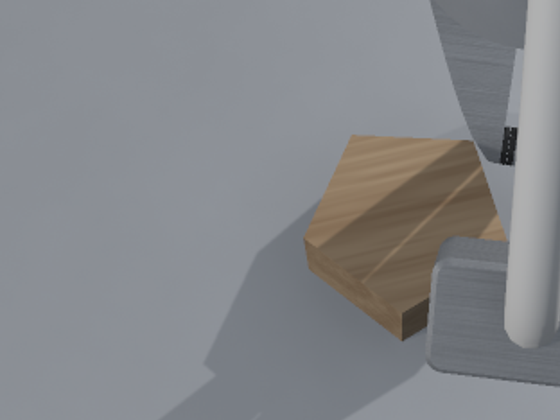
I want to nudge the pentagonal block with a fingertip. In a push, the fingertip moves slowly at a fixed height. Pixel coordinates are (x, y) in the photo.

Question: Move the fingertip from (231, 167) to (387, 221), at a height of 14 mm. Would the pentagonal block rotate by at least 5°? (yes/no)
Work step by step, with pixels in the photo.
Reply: In the photo, it goes mostly right.
The center of mass is at (407, 229).
The push's line passes through the center of mass.
Pushing right, through the center of mass, slides it with almost no turn.
Answer: no
